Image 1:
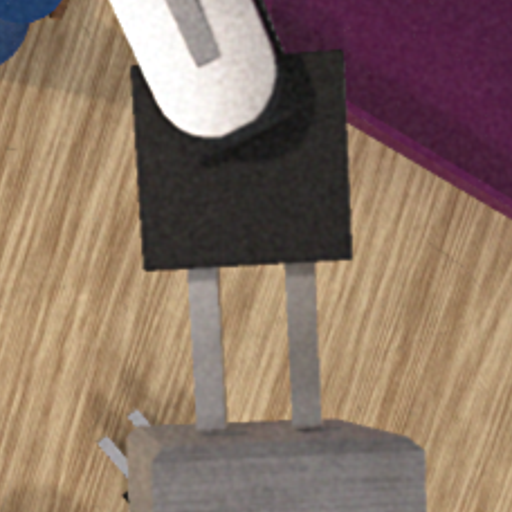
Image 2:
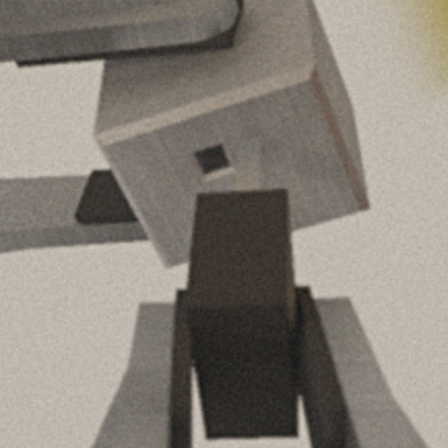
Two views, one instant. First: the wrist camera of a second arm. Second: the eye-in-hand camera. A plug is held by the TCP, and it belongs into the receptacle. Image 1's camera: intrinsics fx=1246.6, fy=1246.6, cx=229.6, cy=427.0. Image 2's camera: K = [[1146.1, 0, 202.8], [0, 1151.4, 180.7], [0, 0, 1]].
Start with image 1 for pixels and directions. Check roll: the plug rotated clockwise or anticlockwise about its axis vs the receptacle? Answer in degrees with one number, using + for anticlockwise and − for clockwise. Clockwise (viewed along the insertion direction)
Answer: -15.0
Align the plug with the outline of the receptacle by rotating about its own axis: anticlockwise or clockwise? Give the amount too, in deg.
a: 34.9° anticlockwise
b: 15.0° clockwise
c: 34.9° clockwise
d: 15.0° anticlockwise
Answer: d
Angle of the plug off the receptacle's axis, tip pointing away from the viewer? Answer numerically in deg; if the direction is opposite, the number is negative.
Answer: 3.0
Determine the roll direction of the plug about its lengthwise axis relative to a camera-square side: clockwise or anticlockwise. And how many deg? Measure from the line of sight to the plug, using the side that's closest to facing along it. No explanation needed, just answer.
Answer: Clockwise, 5.1°
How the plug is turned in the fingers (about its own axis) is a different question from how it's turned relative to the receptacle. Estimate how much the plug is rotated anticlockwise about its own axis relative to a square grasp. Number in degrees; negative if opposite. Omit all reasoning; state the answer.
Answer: 5.2
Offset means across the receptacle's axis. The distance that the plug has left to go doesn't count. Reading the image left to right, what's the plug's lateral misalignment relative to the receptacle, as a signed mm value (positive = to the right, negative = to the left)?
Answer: -2.0 mm
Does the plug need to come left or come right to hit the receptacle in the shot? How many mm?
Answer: Right, 2.0 mm
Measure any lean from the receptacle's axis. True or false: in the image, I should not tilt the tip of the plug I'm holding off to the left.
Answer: False
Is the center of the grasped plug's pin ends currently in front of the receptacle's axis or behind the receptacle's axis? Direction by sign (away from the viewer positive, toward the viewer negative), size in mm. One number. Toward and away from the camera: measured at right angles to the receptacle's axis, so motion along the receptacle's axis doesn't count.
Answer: 4.9
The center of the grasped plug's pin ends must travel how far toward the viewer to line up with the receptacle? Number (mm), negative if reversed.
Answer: 4.9
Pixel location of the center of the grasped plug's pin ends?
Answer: x=259, y=425
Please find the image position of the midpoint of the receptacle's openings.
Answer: x=275, y=431
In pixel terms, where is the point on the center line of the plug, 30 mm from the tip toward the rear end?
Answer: x=247, y=184
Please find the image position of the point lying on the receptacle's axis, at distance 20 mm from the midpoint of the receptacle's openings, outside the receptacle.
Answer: x=271, y=266
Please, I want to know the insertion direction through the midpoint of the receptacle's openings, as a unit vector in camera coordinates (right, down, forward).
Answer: [0.03, 1.00, 0.07]
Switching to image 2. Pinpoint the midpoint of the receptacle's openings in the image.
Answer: x=226, y=190
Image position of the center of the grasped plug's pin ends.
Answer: x=253, y=177
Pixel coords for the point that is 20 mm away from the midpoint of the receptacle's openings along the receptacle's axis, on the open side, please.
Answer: x=227, y=271
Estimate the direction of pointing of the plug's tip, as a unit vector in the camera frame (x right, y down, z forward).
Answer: [0.07, -0.59, 0.80]
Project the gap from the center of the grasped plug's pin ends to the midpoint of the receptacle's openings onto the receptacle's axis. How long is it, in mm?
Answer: 0.4 mm
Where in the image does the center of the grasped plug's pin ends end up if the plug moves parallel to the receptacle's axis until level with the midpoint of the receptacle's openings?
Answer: x=253, y=176
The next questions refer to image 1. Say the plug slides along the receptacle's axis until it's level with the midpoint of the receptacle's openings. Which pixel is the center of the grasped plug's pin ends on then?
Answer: x=260, y=428
